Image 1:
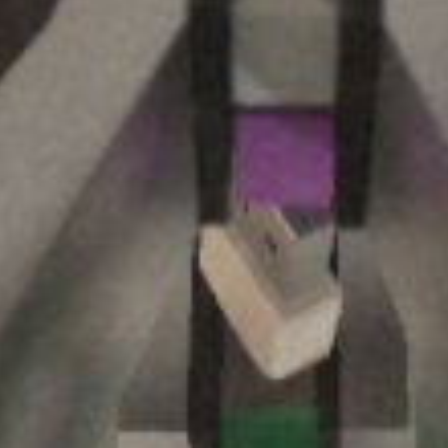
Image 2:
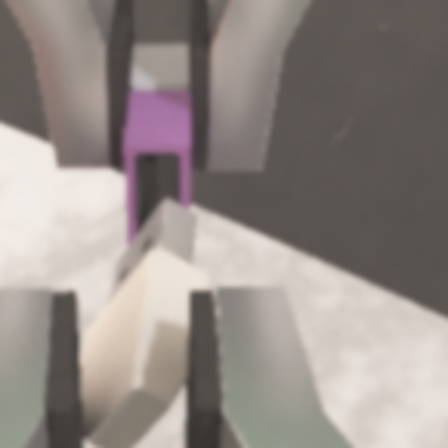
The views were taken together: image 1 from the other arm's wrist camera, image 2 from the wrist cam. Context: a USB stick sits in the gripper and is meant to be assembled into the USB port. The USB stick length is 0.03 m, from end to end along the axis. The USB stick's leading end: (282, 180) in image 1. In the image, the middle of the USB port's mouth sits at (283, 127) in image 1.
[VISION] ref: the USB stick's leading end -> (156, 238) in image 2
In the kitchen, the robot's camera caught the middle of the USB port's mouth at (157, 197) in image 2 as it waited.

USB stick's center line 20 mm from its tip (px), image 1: (267, 285)
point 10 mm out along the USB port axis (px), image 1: (282, 189)
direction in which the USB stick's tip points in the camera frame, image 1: [0.08, -0.60, -0.79]
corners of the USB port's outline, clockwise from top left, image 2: (137, 155), (177, 155), (177, 237), (138, 237)
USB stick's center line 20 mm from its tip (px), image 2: (138, 353)
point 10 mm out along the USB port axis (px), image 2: (155, 246)
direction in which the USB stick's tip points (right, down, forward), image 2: [0.12, -0.70, 0.70]
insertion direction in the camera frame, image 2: [0.06, -0.70, 0.71]
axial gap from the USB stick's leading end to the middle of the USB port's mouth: 8.5 mm
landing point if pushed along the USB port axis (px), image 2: (157, 197)
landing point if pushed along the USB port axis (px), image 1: (283, 127)
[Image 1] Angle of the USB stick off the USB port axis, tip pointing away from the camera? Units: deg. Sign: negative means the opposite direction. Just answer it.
-0.1
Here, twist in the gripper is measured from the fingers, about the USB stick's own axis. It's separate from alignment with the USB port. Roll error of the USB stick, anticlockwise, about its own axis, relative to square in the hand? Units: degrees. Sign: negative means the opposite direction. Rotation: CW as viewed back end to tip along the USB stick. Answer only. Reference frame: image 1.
-30.7
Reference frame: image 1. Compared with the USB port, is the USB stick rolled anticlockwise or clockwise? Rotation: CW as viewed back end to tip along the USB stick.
clockwise
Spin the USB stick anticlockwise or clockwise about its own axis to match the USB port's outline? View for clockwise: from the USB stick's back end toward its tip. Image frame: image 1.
anticlockwise
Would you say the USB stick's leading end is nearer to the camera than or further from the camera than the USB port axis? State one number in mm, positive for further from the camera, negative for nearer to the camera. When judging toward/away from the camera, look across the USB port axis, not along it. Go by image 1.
0.0
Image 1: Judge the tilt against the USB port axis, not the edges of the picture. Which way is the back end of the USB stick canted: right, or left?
It's canted left.
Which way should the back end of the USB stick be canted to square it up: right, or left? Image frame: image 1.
It should be canted right.
